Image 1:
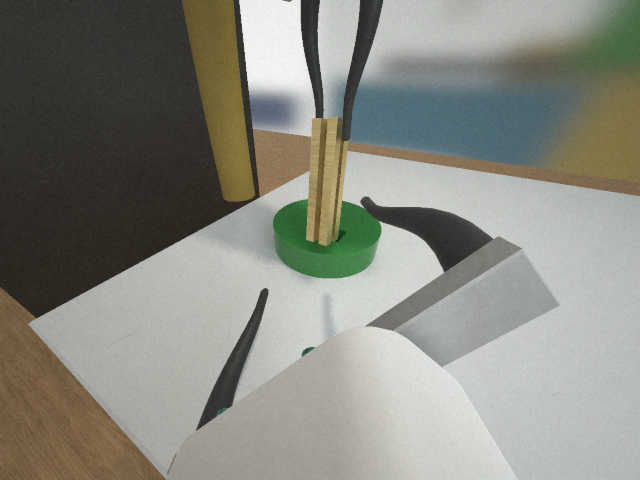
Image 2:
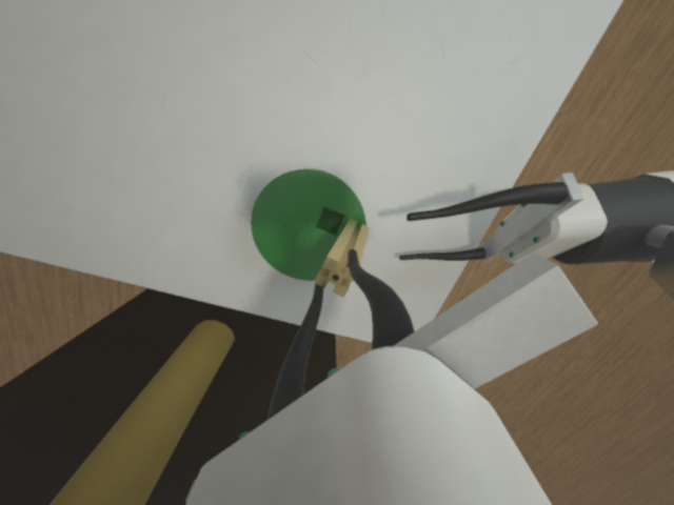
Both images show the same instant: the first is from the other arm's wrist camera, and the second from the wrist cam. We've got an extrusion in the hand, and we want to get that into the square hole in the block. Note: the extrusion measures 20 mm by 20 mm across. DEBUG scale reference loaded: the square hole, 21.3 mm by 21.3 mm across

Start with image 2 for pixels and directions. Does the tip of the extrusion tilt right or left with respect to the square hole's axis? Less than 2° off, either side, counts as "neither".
Right

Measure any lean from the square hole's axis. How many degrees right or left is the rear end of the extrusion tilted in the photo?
13.4° left.

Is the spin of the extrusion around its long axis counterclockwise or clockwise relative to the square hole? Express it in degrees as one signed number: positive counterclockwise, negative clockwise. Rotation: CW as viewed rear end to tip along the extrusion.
-2.3

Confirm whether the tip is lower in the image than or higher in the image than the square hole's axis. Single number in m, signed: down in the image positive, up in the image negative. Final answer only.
+0.0079

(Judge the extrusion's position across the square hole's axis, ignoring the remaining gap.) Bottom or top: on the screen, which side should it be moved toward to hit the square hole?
top

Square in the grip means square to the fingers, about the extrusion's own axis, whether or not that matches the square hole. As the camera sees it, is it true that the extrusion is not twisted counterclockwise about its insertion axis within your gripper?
No

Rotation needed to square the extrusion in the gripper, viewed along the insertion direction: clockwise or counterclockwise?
Clockwise

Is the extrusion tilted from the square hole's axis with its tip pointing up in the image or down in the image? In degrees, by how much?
Up, 1.3°
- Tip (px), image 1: (322, 239)
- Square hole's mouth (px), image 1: (332, 231)
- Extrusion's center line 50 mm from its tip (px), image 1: (326, 179)
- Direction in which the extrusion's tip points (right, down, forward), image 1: [-0.06, 0.93, 0.36]
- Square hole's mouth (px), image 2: (330, 222)
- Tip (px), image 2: (355, 231)
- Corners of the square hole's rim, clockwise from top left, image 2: (323, 207), (344, 216), (335, 236), (315, 228)
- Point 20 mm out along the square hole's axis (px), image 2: (330, 227)
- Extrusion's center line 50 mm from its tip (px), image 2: (346, 251)
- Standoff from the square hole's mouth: 0.0066 m
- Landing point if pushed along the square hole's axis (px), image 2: (354, 229)
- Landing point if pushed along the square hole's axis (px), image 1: (321, 245)

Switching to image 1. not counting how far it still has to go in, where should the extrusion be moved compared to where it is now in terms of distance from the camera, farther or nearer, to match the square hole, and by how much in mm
farther, 23.7 mm

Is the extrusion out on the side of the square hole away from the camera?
No
